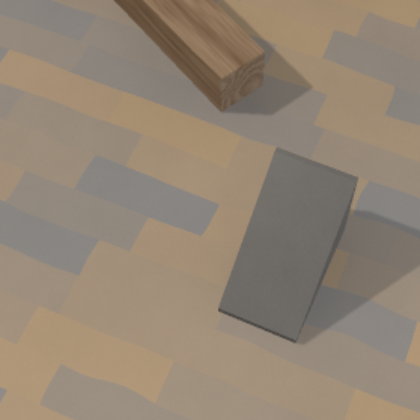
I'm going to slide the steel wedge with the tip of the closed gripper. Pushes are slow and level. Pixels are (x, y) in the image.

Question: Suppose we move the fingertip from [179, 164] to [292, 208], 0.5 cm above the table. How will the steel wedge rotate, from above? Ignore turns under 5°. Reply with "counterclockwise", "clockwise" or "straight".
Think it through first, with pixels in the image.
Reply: In the image, it goes mostly right.
The center of mass is at [292, 237]. Projected to the push's height, it's at [291, 247].
The push's line passes above the center of mass.
Pushing right, above the center of mass, turns it clockwise.
Answer: clockwise
